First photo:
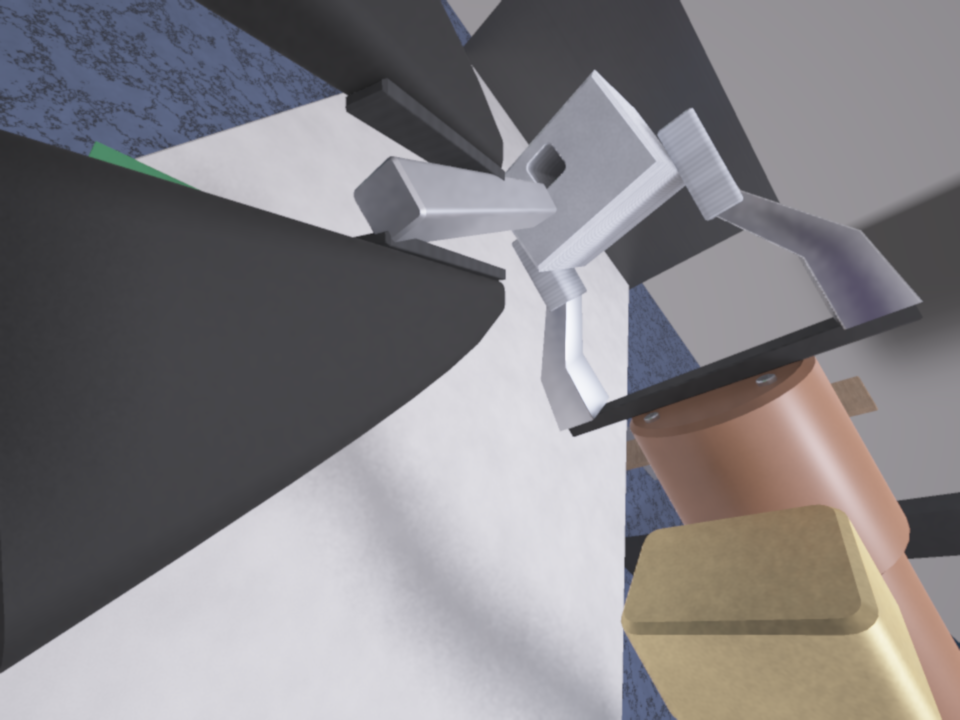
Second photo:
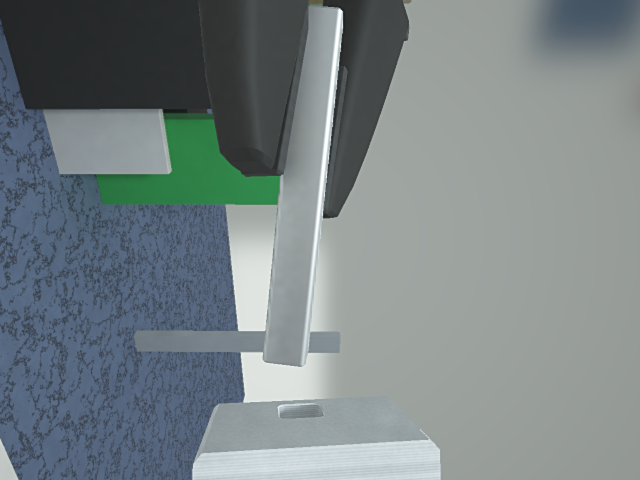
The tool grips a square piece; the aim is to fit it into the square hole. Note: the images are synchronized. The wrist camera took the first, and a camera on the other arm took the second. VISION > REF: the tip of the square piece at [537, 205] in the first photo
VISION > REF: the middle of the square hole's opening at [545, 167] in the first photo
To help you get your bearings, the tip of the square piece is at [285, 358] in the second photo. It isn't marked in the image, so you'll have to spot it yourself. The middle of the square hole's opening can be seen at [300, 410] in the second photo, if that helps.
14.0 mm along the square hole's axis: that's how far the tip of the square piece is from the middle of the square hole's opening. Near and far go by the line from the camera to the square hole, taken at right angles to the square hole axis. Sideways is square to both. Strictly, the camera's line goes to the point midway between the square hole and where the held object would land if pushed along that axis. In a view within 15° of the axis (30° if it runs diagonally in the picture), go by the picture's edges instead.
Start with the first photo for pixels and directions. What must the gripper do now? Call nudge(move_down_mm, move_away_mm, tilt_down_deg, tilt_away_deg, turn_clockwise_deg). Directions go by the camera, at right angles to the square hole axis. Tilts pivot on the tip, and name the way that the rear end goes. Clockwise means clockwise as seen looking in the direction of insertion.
nudge(-10.0, 7.7, -1, 11, -10)
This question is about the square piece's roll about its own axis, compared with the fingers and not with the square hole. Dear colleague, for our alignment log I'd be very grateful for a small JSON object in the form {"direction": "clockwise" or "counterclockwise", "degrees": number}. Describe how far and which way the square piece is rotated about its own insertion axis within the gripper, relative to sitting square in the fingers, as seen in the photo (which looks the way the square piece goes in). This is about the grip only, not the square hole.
{"direction": "counterclockwise", "degrees": 24}
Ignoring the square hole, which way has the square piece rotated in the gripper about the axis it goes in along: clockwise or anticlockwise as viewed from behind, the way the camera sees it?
anticlockwise
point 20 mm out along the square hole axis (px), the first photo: [510, 155]
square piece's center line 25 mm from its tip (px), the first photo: [503, 205]
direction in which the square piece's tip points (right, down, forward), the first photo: [0.40, -0.32, 0.86]
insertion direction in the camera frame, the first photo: [0.56, -0.22, 0.79]
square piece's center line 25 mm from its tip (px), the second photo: [298, 233]
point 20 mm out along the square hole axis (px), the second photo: [300, 320]
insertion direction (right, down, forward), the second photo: [0.01, 1.00, -0.08]
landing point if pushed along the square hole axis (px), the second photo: [286, 430]
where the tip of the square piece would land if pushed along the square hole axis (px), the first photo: [559, 209]
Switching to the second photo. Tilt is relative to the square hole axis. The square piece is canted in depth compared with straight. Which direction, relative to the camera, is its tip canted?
Away from the camera
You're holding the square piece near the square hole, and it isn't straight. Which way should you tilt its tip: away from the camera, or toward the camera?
toward
